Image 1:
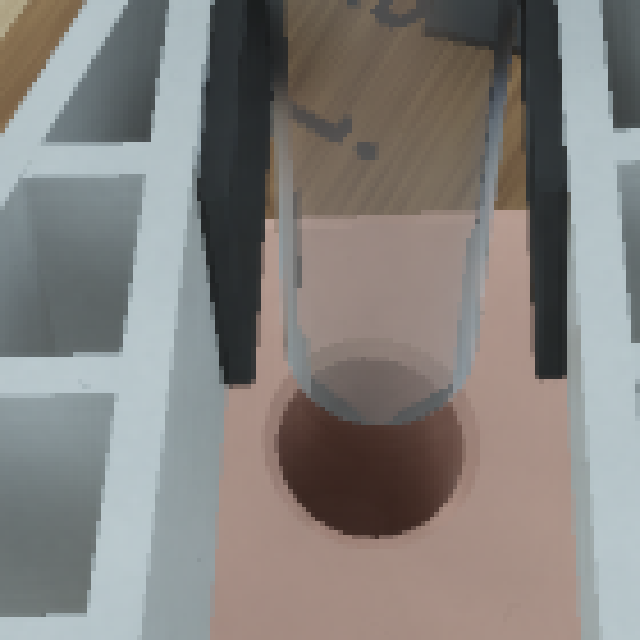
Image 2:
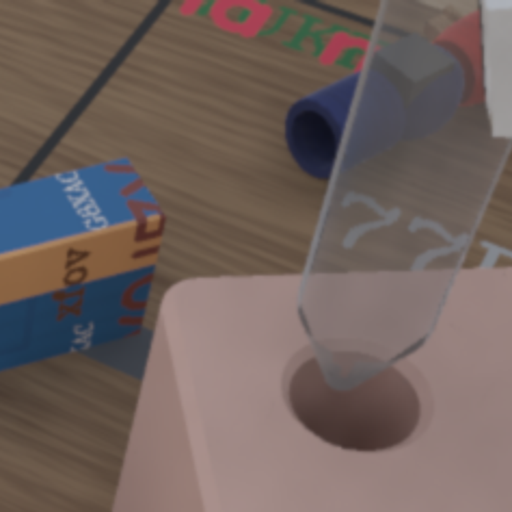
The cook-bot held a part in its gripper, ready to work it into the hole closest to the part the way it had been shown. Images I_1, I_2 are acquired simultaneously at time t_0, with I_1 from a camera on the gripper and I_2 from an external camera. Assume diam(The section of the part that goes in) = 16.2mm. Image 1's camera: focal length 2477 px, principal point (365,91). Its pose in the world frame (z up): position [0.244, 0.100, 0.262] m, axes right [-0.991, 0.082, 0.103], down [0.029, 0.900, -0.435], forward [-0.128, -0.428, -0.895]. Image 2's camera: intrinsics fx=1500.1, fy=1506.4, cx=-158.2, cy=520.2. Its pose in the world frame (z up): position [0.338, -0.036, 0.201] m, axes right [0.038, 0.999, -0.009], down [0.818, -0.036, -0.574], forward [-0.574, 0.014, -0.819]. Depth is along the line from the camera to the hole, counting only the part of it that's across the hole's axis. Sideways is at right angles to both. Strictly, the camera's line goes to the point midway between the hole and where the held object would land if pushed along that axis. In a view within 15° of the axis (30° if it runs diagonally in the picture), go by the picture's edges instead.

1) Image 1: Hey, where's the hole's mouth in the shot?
(372,442)
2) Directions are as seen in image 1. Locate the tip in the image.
(378,403)
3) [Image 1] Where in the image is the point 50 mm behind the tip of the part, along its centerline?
(387,128)
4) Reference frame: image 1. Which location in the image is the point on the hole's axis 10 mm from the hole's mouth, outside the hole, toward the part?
(384,405)
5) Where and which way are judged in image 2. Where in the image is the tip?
(341,377)
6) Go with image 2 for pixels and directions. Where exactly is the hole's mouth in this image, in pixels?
(357,393)
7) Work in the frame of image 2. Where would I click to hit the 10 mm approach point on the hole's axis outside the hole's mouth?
(379,341)
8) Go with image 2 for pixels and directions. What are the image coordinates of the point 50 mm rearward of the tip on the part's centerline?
(445,85)
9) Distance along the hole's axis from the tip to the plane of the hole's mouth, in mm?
2.7 mm
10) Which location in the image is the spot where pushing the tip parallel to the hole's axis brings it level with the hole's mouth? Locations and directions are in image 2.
(335,391)
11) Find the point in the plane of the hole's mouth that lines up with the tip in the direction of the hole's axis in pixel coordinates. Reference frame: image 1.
(375,413)
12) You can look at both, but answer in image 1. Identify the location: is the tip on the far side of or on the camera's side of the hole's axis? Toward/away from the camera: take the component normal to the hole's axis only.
Far side
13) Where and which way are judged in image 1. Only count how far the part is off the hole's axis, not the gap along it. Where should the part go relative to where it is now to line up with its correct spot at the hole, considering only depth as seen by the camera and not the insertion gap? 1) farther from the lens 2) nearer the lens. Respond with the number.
2
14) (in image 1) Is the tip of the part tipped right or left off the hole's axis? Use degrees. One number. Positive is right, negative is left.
6
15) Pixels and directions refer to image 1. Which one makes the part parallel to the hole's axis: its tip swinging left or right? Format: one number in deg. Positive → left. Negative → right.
6
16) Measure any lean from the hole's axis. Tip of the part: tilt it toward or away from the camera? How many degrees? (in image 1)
Away, 2°
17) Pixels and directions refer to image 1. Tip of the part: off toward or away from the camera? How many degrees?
Toward, 2°
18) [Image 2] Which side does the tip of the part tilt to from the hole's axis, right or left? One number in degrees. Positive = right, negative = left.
1
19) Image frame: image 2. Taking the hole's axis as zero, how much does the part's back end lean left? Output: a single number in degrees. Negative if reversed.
1
